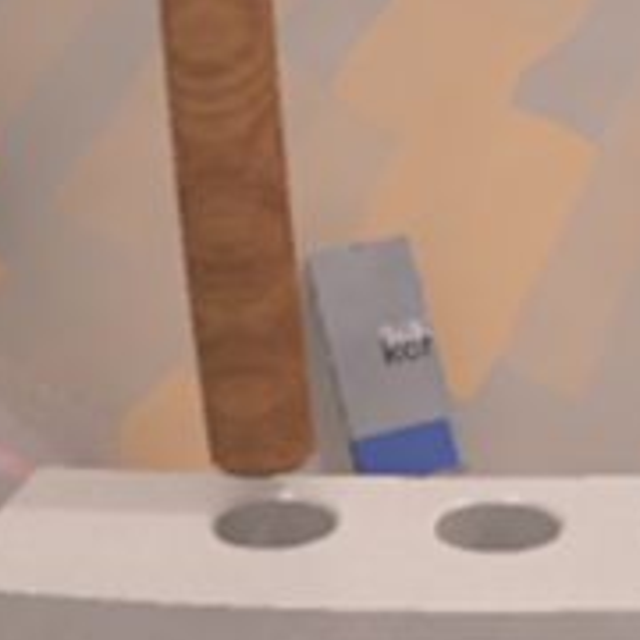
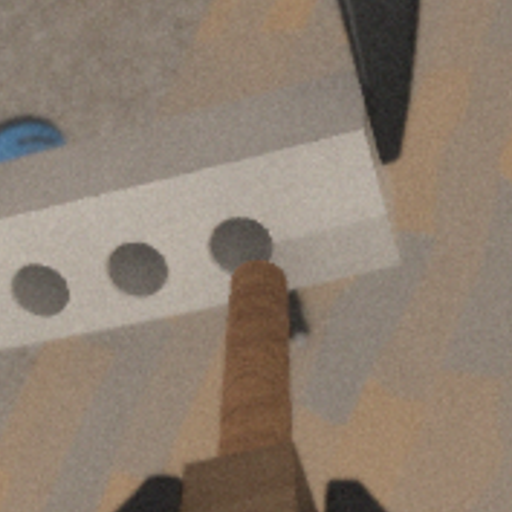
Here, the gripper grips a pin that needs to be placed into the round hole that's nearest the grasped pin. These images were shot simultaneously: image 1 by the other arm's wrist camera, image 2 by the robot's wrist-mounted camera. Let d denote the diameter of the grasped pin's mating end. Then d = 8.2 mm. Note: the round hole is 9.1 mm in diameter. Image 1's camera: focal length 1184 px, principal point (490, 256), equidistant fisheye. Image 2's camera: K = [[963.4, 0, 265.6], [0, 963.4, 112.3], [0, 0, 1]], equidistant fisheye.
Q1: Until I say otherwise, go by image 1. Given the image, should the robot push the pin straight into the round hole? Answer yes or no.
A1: No. Tilt the pin's rear end 4 degrees to the right, pivoting on its tip. Shift the pin 5.0 mm nearer to the camera. Then guide it straight in.
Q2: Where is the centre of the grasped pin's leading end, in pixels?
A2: (264, 462)
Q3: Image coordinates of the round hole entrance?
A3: (273, 519)
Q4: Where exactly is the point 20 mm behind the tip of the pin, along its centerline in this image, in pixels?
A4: (233, 200)
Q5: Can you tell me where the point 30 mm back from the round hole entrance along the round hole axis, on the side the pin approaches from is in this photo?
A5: (254, 102)
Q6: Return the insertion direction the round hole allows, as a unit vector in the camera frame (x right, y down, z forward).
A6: [0.00, 0.98, 0.21]
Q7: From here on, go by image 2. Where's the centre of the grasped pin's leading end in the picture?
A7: (258, 282)
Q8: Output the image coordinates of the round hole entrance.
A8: (241, 247)
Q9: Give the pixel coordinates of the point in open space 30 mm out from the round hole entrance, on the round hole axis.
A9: (215, 360)
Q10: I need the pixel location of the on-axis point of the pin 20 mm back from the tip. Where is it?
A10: (257, 357)
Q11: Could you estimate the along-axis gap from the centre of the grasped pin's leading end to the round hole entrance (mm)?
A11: 2.6
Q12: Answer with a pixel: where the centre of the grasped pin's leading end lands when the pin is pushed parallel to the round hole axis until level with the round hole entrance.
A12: (260, 274)
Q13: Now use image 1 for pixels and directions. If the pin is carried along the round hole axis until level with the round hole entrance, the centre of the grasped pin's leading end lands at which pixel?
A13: (266, 493)
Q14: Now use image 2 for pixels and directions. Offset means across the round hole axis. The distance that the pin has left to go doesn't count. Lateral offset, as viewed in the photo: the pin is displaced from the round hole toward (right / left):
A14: Right
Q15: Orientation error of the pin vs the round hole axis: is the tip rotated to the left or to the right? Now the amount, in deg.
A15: 4 degrees left
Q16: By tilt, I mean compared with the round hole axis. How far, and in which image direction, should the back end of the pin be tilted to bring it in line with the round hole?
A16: 4° to the left
